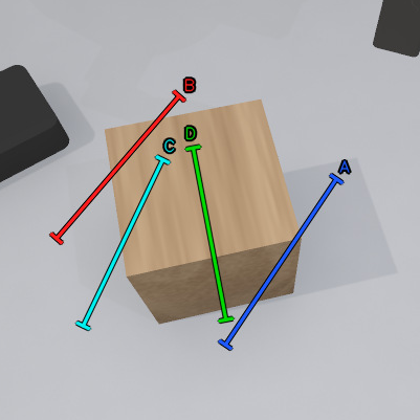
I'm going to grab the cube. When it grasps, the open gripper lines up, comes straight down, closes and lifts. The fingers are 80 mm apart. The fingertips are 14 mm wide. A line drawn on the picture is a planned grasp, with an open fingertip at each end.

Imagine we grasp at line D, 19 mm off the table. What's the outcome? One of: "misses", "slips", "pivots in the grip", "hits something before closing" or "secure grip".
secure grip
